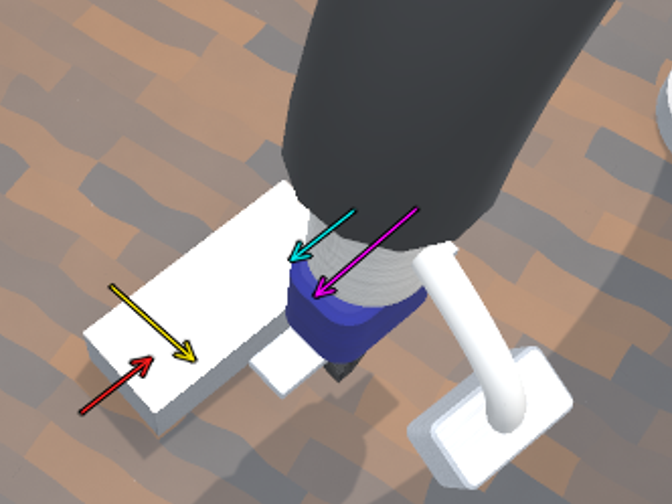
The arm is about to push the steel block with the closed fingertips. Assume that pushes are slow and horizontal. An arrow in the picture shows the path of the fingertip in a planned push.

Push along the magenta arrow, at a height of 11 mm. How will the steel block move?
It slides, and turns clockwise by about 10° (seen from above).
